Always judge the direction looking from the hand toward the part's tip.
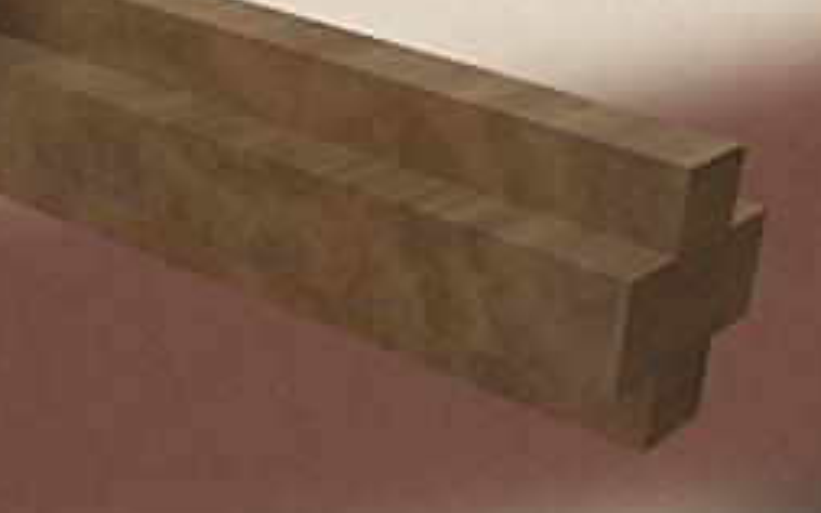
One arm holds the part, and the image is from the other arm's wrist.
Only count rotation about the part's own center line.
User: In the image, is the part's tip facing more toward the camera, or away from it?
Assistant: Toward
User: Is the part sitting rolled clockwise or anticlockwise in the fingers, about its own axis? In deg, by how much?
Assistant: 26.7° clockwise
